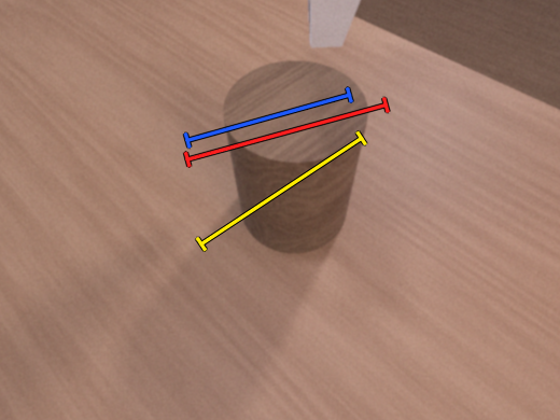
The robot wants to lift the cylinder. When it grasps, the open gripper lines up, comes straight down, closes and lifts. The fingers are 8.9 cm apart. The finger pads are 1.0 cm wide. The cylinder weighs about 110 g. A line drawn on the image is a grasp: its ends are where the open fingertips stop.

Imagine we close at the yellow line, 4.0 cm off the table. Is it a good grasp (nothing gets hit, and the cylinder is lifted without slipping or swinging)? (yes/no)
yes
